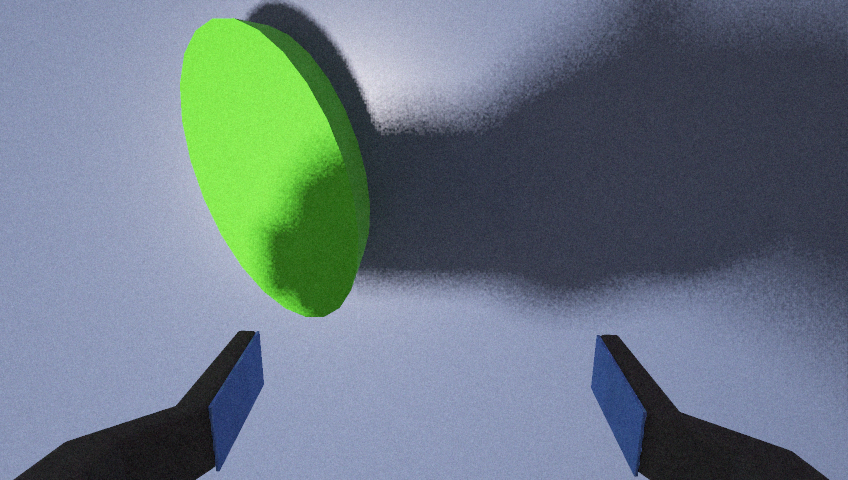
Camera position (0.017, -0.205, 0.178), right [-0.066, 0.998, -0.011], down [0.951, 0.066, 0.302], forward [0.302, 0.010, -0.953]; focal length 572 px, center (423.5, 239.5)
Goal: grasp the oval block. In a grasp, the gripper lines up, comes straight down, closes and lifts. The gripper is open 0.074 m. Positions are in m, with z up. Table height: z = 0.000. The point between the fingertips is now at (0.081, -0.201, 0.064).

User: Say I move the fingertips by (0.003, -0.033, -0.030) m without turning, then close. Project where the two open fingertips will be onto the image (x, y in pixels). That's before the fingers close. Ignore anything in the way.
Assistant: (171, 306) and (441, 309)

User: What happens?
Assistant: The fingers miss it, and close on air.

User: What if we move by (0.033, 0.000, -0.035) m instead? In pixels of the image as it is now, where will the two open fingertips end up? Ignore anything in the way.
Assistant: (297, 395) and (544, 398)

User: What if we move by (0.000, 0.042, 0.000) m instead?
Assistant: (447, 369) and (778, 373)

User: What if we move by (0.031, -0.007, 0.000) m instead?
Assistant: (233, 470) and (542, 473)

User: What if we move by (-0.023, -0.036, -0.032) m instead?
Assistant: (157, 212) and (438, 215)

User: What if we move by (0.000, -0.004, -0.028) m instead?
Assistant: (276, 305) and (550, 308)

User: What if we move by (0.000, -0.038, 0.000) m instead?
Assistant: (91, 347) and (423, 350)

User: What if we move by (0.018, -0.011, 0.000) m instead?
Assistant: (215, 425) and (533, 429)

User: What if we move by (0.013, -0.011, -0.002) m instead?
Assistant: (216, 399) and (535, 403)
